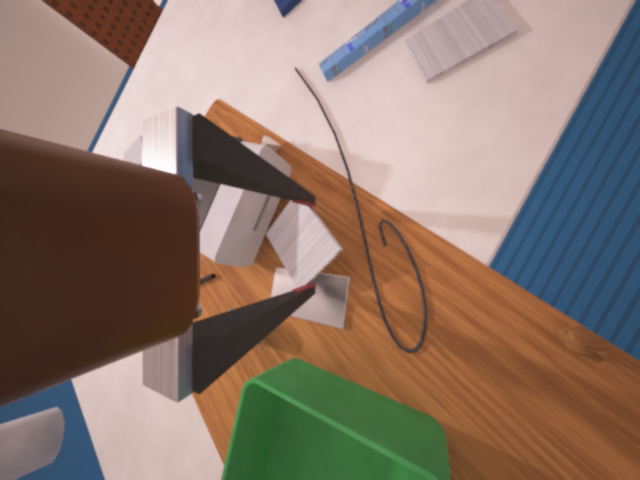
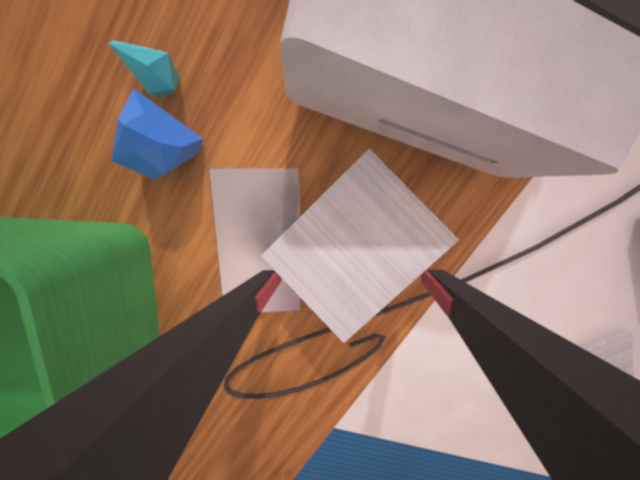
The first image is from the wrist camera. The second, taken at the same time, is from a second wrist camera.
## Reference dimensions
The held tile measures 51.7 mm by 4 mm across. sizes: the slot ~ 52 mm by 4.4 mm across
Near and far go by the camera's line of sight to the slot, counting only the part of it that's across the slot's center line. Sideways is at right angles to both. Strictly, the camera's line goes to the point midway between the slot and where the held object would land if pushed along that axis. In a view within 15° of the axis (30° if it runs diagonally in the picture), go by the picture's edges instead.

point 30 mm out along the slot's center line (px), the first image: [289, 213]
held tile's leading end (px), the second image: [412, 194]
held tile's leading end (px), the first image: [282, 213]
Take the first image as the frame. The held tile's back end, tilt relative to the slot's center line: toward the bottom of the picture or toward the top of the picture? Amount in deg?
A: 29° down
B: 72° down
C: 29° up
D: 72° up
A
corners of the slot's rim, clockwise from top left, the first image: [274, 178], [277, 180], [255, 231], [252, 230]
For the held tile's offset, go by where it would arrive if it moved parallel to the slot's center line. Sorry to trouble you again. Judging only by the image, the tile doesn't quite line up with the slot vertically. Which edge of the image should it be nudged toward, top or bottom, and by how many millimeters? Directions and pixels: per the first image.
Top, 2.5 mm
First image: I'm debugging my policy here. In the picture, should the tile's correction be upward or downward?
Upward
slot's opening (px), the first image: [265, 204]
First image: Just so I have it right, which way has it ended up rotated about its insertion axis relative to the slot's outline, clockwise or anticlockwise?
Anticlockwise
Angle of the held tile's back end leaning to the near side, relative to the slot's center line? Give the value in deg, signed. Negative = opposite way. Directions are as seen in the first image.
+3
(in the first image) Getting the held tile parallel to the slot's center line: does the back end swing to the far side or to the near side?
far side
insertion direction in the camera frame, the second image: [0.29, -0.94, -0.20]
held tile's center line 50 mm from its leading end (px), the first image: [310, 257]
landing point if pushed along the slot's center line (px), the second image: [432, 140]
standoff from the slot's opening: 21.7 mm
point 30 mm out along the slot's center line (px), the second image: [411, 215]
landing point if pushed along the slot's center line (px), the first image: [265, 207]
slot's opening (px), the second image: [439, 142]
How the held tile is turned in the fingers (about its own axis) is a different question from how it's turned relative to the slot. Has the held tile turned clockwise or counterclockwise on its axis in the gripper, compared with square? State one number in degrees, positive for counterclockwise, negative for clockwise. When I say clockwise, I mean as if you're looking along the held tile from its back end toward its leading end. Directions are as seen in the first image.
-3
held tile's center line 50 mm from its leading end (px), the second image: [325, 276]
